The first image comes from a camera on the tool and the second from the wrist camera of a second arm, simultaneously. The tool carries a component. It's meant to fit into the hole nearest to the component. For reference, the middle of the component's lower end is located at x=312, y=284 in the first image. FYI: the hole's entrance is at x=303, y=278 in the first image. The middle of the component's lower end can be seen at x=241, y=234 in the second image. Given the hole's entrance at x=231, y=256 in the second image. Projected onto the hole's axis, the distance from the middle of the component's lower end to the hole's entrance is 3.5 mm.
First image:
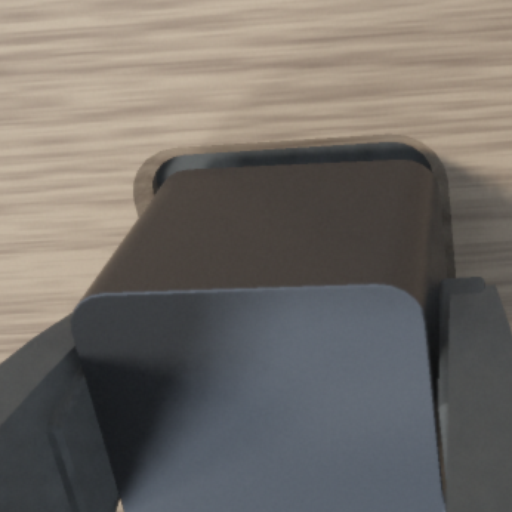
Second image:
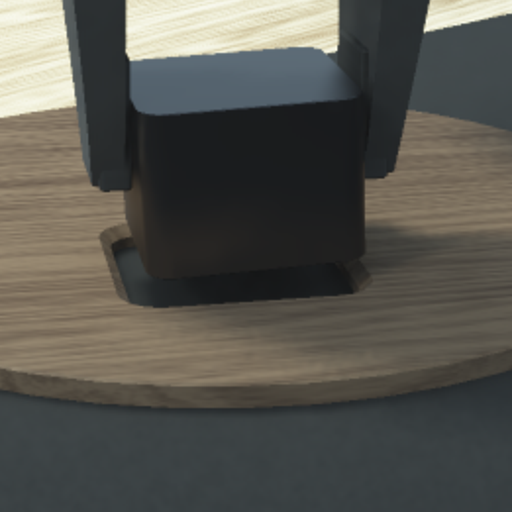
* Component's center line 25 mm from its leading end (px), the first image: x=270, y=419
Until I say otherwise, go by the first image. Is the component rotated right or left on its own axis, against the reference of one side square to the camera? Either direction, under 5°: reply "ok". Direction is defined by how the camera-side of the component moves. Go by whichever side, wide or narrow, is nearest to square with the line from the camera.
Left
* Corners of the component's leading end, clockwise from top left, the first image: x=154, y=170, x=436, y=157, x=457, y=389, x=205, y=394
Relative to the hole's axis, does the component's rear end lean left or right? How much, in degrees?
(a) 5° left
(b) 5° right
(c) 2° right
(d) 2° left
d
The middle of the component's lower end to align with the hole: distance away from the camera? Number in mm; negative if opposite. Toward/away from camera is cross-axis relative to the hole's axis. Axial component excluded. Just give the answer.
1.8
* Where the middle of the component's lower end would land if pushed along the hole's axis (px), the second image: x=241, y=253
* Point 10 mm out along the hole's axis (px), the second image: x=231, y=200
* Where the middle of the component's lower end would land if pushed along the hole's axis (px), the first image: x=316, y=269
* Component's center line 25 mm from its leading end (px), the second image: x=235, y=90
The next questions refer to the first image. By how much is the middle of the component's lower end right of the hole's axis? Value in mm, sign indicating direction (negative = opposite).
1.4
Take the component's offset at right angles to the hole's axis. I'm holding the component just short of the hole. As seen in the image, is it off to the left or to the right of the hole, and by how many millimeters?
To the right, 1.4 mm
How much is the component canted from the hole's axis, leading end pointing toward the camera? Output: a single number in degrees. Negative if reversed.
1
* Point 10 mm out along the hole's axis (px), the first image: x=291, y=322
